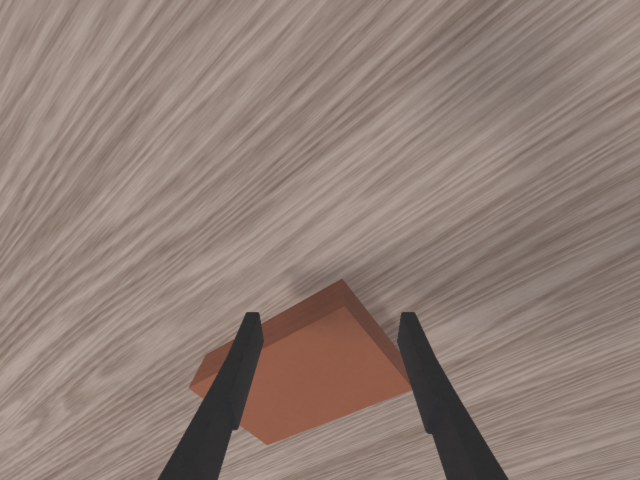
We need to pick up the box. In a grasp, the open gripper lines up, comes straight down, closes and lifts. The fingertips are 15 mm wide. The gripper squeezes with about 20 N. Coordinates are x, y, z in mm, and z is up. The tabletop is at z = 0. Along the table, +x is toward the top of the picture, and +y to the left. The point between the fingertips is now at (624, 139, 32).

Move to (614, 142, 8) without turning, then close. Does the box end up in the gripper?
No.
